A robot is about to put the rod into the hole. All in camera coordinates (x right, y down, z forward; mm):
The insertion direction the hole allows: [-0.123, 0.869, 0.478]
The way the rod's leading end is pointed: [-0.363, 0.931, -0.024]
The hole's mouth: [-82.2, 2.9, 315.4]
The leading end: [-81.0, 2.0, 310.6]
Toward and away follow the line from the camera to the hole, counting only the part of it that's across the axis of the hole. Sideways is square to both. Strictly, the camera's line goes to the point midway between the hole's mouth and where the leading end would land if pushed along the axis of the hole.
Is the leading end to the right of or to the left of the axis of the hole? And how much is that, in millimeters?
0.1 mm left

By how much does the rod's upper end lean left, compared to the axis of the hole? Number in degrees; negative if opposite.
-21

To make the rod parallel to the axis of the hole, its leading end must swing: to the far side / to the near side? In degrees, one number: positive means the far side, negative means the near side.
25

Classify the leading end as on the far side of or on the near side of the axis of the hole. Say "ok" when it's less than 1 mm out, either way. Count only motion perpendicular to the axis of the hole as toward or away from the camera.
Near side
